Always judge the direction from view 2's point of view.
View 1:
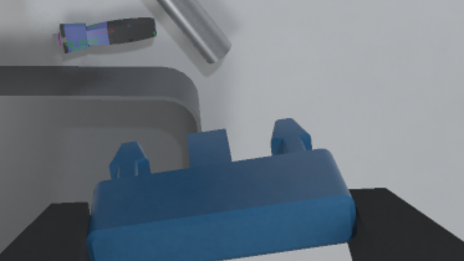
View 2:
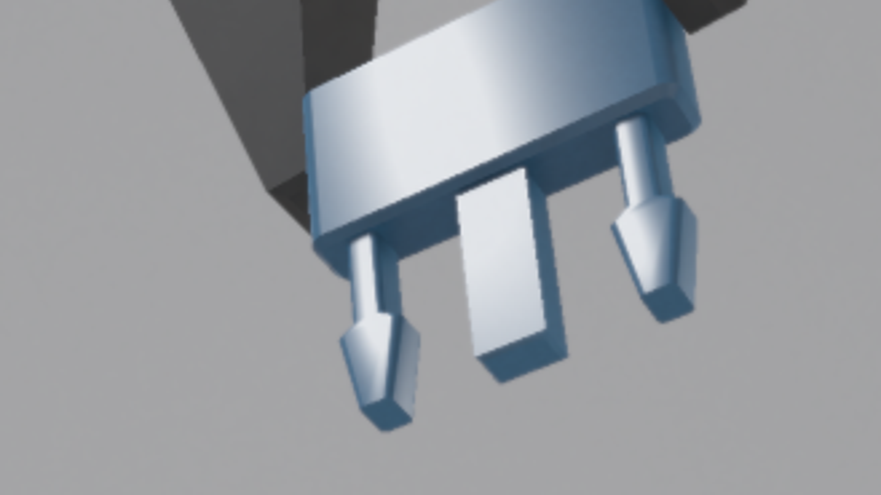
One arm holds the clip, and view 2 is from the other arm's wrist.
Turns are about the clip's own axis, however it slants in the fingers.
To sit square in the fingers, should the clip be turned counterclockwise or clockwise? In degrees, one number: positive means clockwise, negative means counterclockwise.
-6
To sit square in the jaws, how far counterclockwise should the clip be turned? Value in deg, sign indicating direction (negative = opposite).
6
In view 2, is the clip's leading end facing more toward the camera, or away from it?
toward
